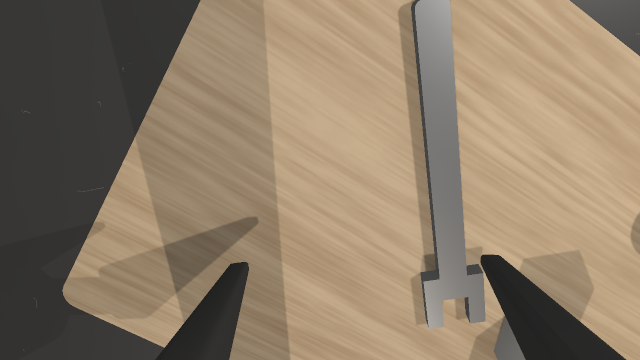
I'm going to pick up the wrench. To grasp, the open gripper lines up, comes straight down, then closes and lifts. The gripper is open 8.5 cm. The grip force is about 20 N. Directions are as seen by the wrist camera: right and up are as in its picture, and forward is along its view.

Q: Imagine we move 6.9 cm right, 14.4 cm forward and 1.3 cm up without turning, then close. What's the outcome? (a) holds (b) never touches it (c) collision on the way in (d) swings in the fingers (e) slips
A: a
